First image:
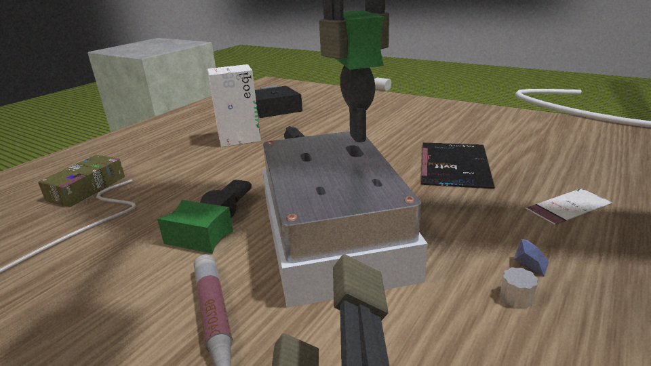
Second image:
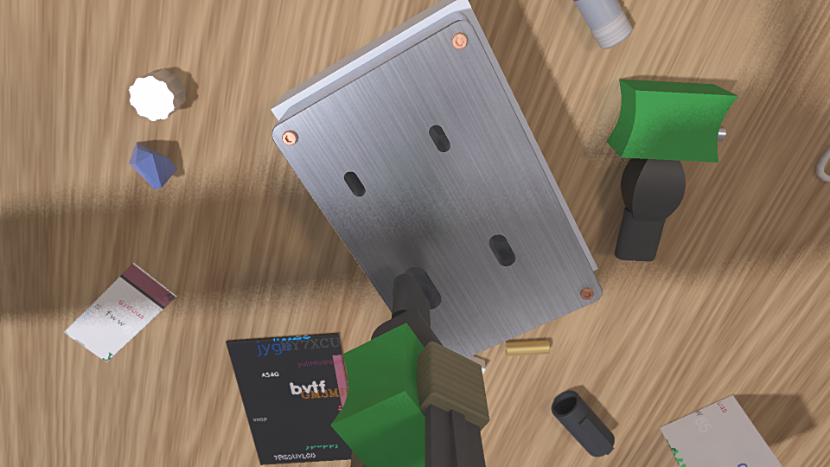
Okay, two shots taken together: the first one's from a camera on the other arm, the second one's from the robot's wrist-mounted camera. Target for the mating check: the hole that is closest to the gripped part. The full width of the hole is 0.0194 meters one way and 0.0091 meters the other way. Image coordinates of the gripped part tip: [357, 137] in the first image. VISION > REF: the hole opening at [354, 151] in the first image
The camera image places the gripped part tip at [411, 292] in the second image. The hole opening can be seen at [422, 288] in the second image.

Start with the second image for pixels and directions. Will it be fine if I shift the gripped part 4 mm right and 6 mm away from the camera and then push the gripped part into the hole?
Yes. It's already straight, so go ahead.

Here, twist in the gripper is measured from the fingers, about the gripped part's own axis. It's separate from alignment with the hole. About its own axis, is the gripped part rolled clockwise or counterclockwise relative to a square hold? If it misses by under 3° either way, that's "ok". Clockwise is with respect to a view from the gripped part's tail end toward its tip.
Clockwise

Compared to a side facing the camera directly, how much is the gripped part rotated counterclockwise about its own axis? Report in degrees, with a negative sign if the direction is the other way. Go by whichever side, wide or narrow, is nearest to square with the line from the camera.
31
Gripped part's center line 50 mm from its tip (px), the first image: [356, 55]
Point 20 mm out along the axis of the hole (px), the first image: [354, 121]
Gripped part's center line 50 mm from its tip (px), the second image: [411, 394]
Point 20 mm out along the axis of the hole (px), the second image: [422, 320]
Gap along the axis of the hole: 12 mm
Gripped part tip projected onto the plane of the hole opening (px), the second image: [412, 275]
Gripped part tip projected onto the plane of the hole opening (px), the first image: [358, 155]

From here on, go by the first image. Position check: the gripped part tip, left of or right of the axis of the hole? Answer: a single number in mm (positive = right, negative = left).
2

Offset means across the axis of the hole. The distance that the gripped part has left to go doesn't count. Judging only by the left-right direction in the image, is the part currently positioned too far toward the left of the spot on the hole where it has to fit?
No
